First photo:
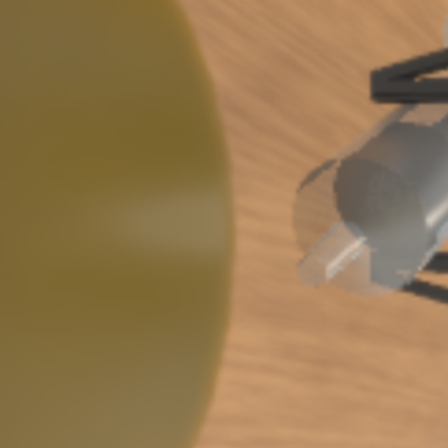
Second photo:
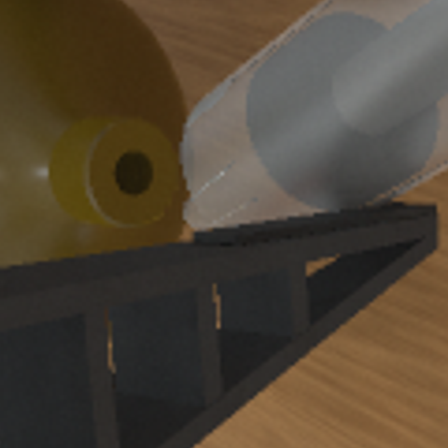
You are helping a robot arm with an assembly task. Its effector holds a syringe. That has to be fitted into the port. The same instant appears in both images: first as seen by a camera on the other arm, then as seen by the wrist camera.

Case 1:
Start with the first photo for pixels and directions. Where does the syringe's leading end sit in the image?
(311, 272)

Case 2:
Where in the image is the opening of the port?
(167, 241)

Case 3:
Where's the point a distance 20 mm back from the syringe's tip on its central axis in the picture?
(389, 199)

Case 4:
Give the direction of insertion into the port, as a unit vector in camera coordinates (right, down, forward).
[-0.35, 0.05, -0.94]

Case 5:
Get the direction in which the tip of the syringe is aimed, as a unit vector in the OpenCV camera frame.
[-0.31, 0.41, -0.86]

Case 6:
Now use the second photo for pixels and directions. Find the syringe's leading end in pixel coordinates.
(197, 214)

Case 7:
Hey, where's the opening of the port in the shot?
(134, 173)

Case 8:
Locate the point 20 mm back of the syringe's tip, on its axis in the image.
(317, 130)

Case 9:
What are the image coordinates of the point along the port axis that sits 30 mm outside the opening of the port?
(297, 183)

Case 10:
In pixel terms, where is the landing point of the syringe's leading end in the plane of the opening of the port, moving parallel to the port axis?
(105, 204)

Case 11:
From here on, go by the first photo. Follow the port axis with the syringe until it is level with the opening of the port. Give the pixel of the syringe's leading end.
(203, 277)

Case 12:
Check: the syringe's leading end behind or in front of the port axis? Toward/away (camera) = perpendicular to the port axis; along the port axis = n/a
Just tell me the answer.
in front

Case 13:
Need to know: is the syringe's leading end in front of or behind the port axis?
in front

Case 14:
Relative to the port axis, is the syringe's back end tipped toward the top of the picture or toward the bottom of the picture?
up

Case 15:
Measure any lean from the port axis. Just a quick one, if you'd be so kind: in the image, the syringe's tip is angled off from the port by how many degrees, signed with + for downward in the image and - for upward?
+21°

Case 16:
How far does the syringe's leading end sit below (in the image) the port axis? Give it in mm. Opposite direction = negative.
3

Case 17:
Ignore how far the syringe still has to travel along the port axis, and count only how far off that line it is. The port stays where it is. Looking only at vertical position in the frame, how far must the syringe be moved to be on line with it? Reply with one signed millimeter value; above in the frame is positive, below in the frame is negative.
+3 mm

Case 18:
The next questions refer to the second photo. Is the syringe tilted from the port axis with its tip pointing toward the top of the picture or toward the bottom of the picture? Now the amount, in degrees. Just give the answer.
21° down

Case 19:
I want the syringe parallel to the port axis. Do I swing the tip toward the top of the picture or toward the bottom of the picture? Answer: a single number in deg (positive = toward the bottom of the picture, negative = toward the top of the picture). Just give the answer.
-21
